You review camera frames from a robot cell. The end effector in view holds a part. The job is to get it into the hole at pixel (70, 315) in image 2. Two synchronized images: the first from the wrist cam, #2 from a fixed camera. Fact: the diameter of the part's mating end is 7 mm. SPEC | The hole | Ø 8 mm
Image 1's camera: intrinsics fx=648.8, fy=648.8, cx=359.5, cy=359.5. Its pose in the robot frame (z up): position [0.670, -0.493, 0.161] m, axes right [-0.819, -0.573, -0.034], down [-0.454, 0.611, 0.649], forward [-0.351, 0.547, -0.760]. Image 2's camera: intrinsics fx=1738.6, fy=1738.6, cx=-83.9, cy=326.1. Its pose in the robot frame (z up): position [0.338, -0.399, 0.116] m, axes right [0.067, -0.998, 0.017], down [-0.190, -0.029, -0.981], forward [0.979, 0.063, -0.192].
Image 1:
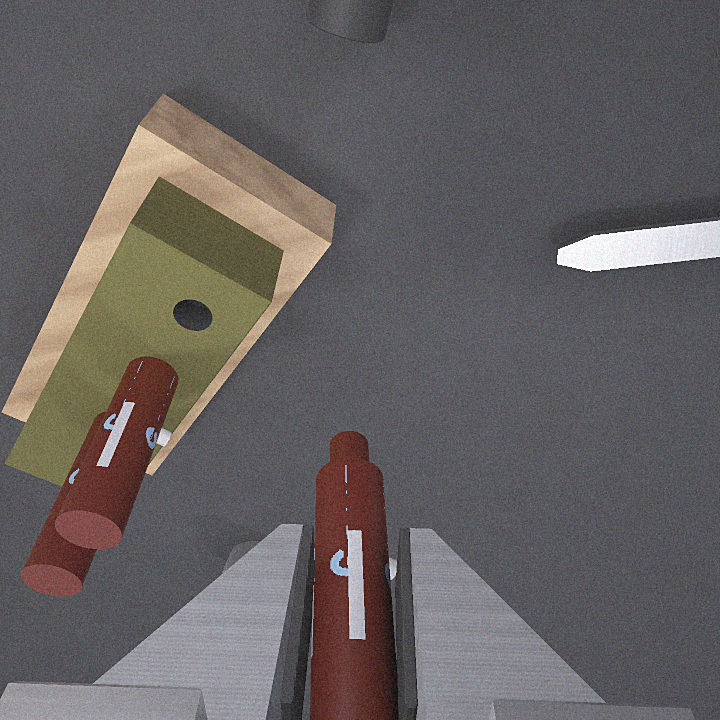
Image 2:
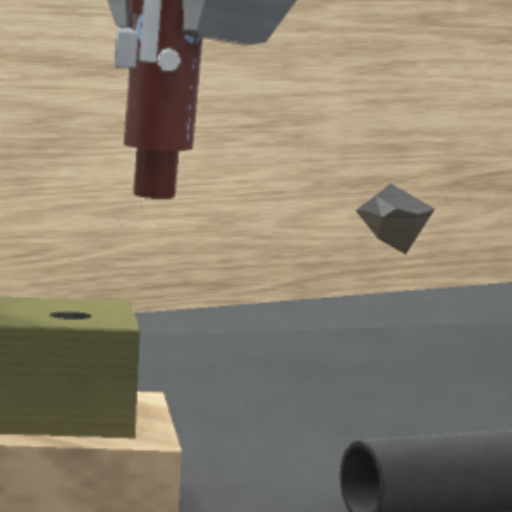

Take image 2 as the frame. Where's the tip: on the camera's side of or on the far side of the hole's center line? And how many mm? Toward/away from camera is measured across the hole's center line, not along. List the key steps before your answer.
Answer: Image 2: tip at [154, 195], hole at [70, 315]
Image 1: tip at [348, 443], hole at [192, 315]
Let g be the gap along the axis, d the offset away from image 2's camera, and s the offset to the right in image 2
s ≈ 13.6 mm
In image 2 it looks 20.1 mm out along the axis: 0.98 g + 0.18 d = 20.1
In image 1 it looks 33.2 mm across the axis (right is positive): -0.98 d + 0.21 s = 33.2
Solving: g = 26.2 mm, d = -31.0 mm
=> camera's side, 31.0 mm
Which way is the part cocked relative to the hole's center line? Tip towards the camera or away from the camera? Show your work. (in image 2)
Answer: If it were straight, the part would be seen about 83° from end-on
It's seen about 81° from end-on
Its rear end leans 83 - 81 = 2° towards the camera, so its tip points away from the camera
=> away
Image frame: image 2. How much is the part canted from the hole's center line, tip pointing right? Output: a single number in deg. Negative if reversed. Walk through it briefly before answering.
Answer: Tip at [154, 195]
30 mm back along its center line: [169, 10]
If it were straight, that would be at [162, 10]
The difference has a component of 7.2 px right
At about 6.28 px/mm, that's 7.2 / 6.28 = 1.1 mm
Its rear end leans asin(1.1 / 30) = 2° that way, so its tip points left
=> -2
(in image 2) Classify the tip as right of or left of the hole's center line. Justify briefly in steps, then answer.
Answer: Tip at [154, 195], hole at [70, 315]
Gap along the axis ≈ 26.3 mm
Pushed straight in, it lands at [147, 352]
Its miss has a component of 77.7 px right
Scale that way ≈ 5.7 px/mm
Offset = 77.7 / 5.7 = 13.6 mm
=> right
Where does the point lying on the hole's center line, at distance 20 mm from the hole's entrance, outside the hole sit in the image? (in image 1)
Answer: [167, 381]
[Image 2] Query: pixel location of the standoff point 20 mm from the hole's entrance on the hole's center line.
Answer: [74, 208]
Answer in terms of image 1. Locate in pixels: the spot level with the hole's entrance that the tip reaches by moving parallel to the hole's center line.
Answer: [354, 349]
